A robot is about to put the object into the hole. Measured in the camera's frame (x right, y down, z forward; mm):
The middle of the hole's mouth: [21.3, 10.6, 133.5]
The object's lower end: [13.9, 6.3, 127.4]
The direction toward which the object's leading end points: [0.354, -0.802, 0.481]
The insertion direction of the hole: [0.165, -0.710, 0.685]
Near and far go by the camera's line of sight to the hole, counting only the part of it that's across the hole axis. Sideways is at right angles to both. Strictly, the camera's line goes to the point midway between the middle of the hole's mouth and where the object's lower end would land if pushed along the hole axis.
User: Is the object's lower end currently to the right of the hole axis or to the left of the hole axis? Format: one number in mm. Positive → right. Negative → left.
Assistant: -6.9
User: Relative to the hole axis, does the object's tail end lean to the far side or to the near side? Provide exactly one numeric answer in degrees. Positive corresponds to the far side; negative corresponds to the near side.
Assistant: 12
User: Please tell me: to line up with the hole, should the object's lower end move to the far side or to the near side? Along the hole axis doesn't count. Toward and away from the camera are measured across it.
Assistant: far side
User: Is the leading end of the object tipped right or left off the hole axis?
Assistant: right
